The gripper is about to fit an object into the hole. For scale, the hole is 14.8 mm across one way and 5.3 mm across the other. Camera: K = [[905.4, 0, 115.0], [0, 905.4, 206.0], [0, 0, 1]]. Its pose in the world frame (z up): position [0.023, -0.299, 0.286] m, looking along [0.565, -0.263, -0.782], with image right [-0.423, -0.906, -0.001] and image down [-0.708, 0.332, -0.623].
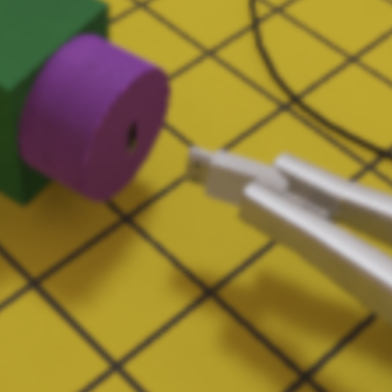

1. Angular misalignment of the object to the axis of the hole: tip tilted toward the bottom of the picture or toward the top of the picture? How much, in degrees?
Down, 10°
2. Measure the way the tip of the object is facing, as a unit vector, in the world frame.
[0.76, 0.65, 0.00]
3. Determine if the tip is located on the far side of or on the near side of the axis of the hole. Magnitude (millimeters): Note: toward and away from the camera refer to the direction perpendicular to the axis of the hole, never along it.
Unclear from this view: probably between 13.0 mm to the near side and 2.0 mm to the far side. A closer look or another angle would help.
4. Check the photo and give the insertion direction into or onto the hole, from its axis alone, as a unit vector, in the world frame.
[0.88, 0.48, 0.00]
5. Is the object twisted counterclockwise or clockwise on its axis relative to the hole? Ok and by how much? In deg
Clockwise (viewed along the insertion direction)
Unclear from this view: somewhere between 48° clockwise and 6° clockwise. A closer look or another angle would help.
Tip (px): [187, 165]
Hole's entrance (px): [131, 138]
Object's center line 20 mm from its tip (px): [239, 182]
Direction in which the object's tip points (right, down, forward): [-0.91, -0.32, 0.26]
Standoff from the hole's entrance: 25.6 mm
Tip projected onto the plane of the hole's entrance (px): [130, 134]
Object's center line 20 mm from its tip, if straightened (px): [234, 190]
